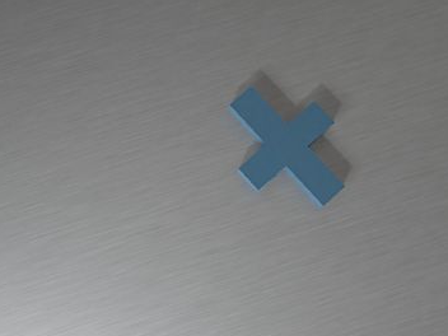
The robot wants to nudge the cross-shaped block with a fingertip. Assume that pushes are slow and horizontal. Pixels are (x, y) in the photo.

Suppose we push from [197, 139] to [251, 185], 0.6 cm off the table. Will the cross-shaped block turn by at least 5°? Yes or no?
Yes
